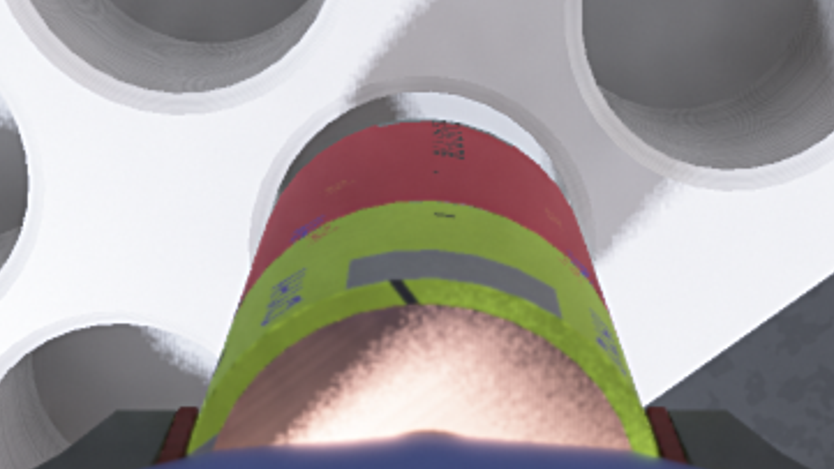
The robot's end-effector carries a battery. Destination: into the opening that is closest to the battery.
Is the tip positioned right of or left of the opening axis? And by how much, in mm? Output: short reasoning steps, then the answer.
Tip at (423, 284), opening at (423, 251)
Gap along the axis ≈ 20.2 mm
Pushed straight in, it lands at (416, 236)
Its miss has a component of 6.3 px left
Scale that way ≈ 9.12 px/mm
Offset = 6.3 / 9.12 = 0.7 mm
So: left, 0.7 mm

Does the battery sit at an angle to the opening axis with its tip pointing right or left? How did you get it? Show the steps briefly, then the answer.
Tip at (423, 284)
30 mm back along its center line: (423, 376)
If it were straight, that would be at (435, 377)
The difference has a component of 12.0 px left
At about 11.92 px/mm, that's 12.0 / 11.92 = 1.0 mm
Its rear end leans asin(1.0 / 30) = 2° that way, so its tip points right
So: right

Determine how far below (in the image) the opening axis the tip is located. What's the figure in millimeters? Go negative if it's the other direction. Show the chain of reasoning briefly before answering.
Tip at (423, 284), opening at (423, 251)
Gap along the axis ≈ 20.2 mm
Pushed straight in, it lands at (416, 236)
Its miss has a component of 14.8 px up in the image
Scale that way ≈ 8.92 px/mm
Offset = 14.8 / 8.92 = 1.7 mm
So: -1.7

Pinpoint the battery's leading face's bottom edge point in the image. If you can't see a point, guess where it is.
(424, 440)

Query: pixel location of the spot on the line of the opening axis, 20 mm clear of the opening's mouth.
(430, 300)

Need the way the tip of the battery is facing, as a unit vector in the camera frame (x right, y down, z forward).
[-0.03, -0.35, 0.94]

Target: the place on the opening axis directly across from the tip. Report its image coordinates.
(430, 300)

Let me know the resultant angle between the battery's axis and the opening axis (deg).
2 deg
